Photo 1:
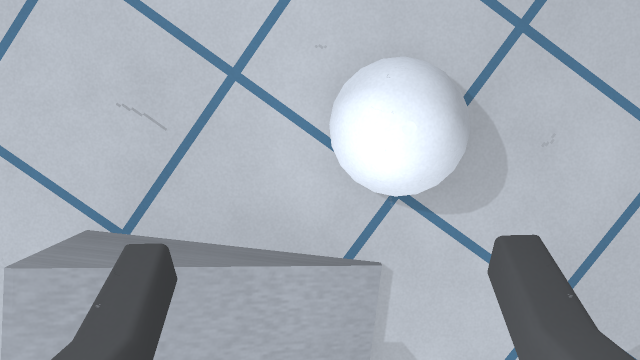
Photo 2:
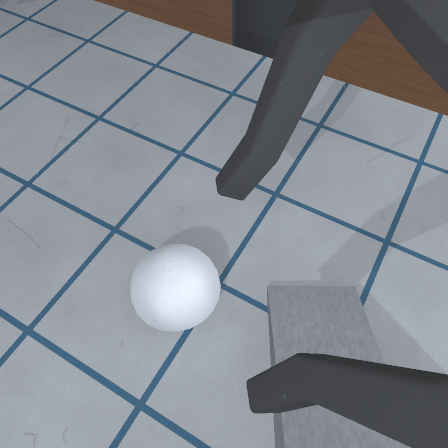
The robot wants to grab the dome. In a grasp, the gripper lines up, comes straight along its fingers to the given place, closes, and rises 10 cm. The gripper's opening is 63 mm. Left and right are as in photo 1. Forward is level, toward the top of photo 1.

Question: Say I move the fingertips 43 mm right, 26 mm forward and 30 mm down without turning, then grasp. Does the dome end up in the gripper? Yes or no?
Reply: No

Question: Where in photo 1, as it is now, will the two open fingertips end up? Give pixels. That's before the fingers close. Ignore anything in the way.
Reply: [378, 130] and [632, 124]

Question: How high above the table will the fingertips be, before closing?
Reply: 12 mm
